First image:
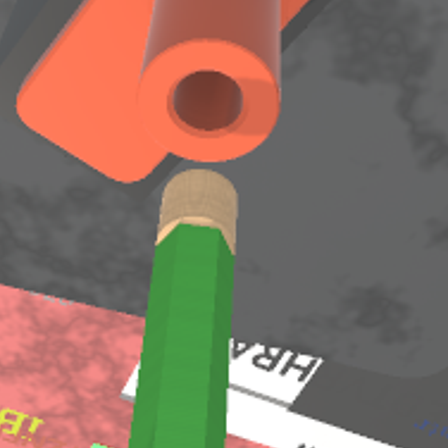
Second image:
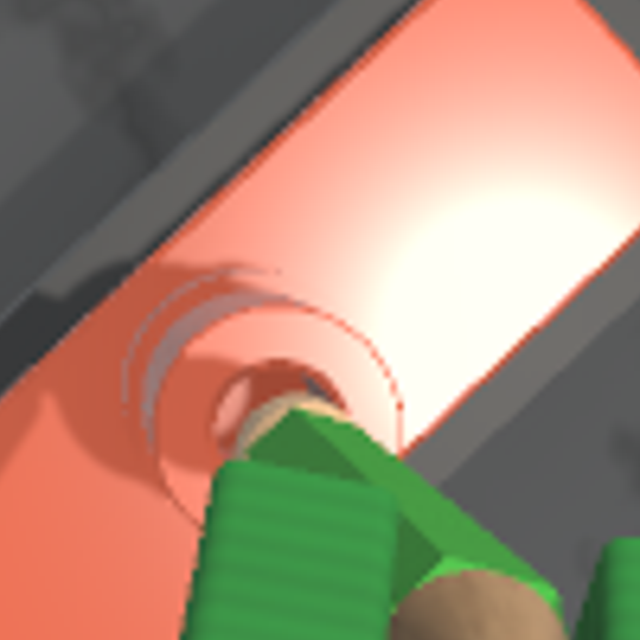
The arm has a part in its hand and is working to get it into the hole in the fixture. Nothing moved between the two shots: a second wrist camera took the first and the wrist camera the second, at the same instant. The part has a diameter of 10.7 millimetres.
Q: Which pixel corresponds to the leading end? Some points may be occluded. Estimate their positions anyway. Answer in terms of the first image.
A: [200, 195]
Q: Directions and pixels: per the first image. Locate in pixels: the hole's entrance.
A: [207, 104]
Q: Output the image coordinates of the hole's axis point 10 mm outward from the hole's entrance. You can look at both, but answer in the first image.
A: [204, 138]
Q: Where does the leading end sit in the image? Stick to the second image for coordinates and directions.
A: [296, 456]
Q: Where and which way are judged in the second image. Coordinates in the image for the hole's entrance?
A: [278, 431]
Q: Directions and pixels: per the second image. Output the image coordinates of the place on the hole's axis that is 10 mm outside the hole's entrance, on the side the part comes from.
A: [286, 440]
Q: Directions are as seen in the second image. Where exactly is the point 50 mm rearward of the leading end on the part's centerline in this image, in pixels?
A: [353, 524]
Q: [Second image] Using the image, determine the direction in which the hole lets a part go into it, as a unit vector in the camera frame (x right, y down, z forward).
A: [-0.11, -0.11, 0.99]
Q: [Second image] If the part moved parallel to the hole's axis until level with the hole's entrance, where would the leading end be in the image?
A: [276, 432]
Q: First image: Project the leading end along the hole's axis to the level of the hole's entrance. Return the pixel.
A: [208, 103]
